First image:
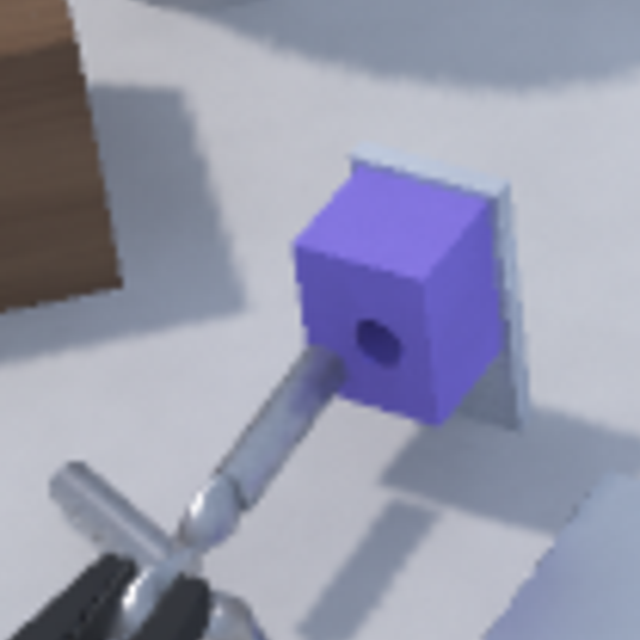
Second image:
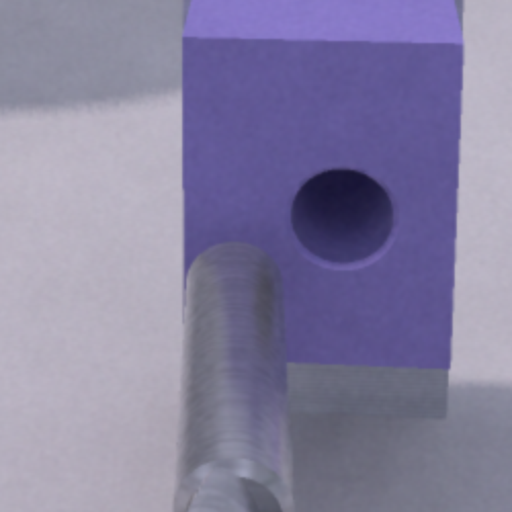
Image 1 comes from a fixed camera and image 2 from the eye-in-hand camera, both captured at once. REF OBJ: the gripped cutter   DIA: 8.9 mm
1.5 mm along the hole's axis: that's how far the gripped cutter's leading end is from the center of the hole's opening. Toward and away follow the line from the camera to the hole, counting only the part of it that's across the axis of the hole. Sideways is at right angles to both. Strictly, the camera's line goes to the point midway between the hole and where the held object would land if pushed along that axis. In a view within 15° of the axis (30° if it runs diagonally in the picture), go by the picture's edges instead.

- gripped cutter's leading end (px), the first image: (326, 362)
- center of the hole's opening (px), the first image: (377, 345)
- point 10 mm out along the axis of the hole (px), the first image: (347, 381)
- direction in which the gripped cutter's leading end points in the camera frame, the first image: [0.42, -0.62, 0.66]
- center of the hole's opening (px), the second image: (342, 218)
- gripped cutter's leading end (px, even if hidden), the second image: (234, 280)
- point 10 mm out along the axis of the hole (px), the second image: (343, 269)
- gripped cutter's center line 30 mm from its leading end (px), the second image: (233, 474)
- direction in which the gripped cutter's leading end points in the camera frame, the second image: [0.04, -0.28, 0.96]
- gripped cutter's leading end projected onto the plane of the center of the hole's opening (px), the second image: (235, 273)
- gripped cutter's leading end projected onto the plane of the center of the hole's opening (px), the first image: (331, 357)

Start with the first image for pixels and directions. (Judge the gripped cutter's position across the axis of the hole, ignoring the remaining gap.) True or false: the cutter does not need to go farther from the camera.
True

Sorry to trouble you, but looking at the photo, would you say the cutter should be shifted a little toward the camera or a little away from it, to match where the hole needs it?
toward

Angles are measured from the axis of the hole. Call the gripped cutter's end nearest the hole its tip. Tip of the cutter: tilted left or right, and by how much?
Left by 3°

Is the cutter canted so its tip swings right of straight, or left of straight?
Left

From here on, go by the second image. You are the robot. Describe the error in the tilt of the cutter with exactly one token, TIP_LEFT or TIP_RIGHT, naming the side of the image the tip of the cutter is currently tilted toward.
TIP_LEFT

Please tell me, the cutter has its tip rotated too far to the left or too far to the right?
Too far to the left.
